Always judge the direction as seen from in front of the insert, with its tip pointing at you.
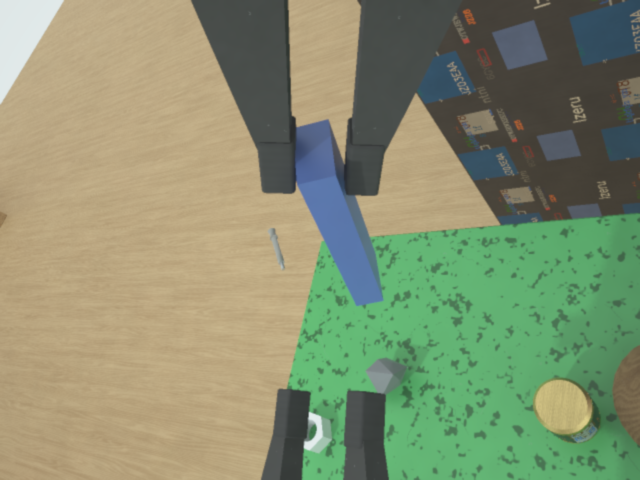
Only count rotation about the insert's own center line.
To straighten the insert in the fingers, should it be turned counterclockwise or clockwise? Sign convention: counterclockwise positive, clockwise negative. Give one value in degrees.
+6
